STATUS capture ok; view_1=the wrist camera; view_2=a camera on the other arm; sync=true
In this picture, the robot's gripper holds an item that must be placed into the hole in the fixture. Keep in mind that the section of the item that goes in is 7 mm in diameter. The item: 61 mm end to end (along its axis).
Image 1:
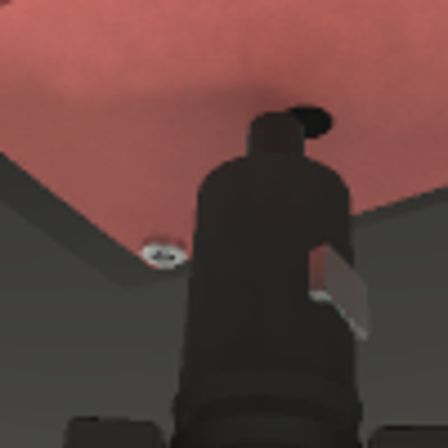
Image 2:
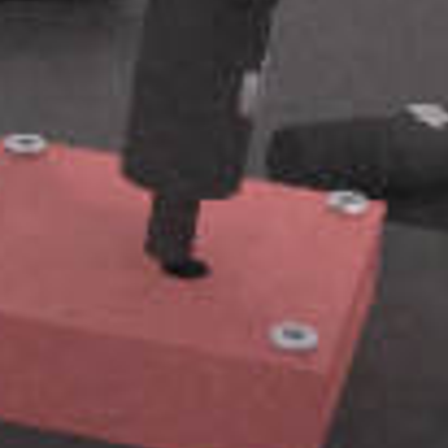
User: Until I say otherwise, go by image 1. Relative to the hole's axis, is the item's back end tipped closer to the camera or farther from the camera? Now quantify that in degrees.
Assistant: Closer, 7°

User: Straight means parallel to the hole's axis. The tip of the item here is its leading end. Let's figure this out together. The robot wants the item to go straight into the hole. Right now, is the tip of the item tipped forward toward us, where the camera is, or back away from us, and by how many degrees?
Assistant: Back away from us, 7 degrees.

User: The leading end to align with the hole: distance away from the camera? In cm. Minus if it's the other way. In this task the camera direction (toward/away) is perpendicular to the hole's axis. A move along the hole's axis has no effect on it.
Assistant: -0.01

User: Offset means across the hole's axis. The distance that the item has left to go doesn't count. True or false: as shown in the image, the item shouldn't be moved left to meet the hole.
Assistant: True

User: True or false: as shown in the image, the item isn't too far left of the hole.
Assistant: False
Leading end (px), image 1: (276, 129)
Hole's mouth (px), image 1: (305, 122)
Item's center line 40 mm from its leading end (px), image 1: (267, 420)
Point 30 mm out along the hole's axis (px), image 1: (309, 343)
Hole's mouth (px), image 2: (185, 268)
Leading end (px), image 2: (167, 254)
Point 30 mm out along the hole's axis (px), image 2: (205, 74)
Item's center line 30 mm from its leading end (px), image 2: (201, 55)
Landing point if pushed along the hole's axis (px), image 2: (166, 259)
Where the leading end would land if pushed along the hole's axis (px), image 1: (276, 123)
